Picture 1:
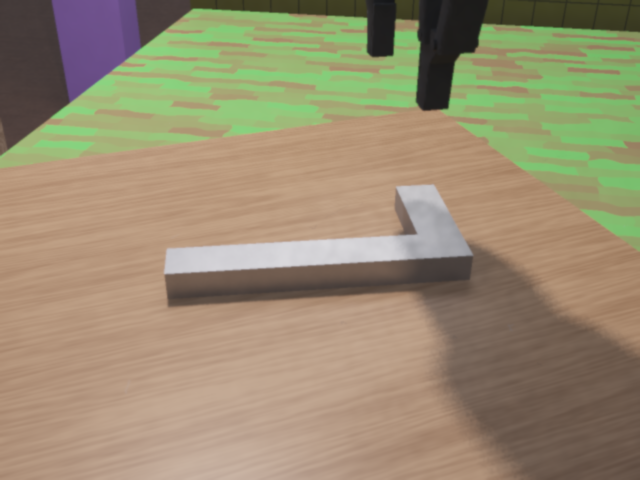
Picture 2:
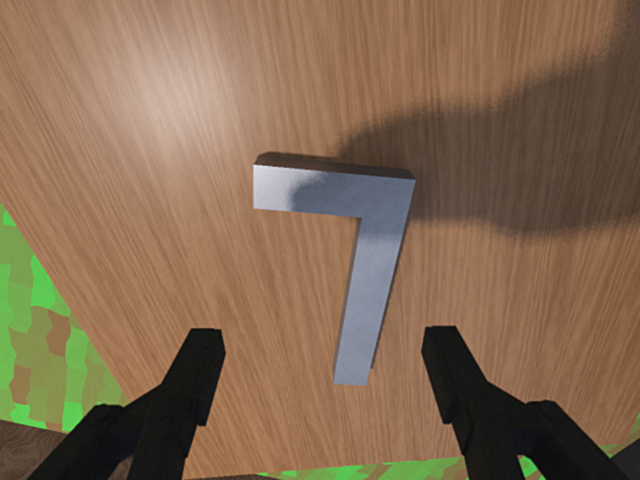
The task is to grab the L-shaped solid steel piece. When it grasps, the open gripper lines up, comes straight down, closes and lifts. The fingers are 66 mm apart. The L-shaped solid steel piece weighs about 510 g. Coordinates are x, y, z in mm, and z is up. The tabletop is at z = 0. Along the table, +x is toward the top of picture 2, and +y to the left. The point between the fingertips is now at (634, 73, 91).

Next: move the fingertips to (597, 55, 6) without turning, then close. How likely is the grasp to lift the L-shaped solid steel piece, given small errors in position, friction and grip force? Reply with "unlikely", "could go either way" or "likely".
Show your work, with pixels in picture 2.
Open fingertips: (297, 278) and (410, 277)
Their height above the table: 6 mm
Way in: clear.
The fingers overlap it by 8 mm from their tips.
Width at the pads: 23 mm
Once gripped, the pads press on it about 5° from head-on.
Weight: about 510 g
Center of mass: (352, 266), 12 mm horizontally from the middle of where it's gripped
The pads can hold that.
Answer: likely
